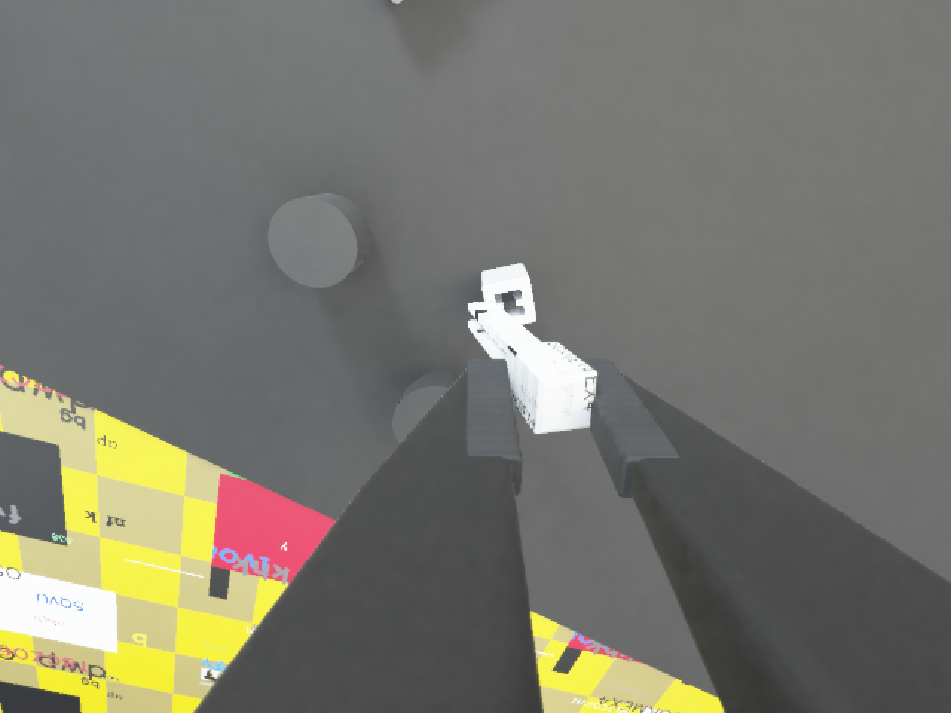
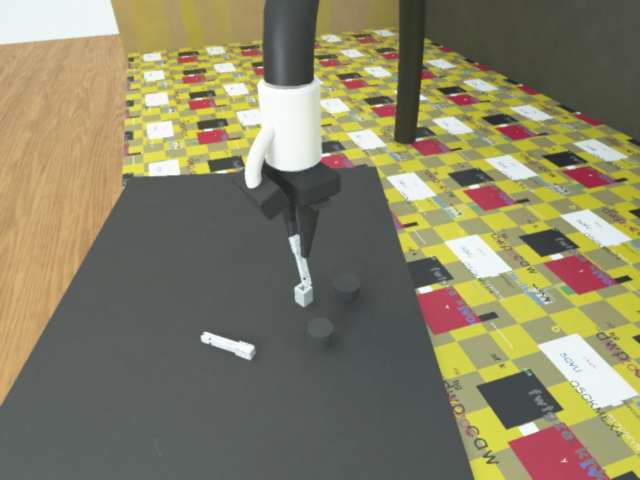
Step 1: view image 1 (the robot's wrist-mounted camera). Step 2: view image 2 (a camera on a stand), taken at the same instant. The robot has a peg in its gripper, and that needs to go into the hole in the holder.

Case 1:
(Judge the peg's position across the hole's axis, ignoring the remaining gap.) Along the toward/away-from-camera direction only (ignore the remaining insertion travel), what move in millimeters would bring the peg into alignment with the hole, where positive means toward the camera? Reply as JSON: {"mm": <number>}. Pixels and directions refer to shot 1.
{"mm": -2}

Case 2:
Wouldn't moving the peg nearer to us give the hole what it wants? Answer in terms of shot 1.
No

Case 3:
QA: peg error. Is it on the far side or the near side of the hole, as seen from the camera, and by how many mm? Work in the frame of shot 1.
Near side, 2 mm

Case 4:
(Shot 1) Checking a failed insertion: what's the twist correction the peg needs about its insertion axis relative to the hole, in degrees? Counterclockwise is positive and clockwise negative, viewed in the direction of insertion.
12°

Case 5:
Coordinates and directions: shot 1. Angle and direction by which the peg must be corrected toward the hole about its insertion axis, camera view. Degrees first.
12° counterclockwise

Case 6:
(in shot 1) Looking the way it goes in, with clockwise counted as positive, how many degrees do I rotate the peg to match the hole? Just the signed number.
-12

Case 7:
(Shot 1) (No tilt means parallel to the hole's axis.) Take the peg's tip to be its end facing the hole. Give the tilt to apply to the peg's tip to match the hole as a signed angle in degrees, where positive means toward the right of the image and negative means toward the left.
+14°

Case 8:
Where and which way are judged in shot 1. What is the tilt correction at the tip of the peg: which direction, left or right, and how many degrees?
Right, 14°

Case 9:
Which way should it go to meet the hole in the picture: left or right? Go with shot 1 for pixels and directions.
Right
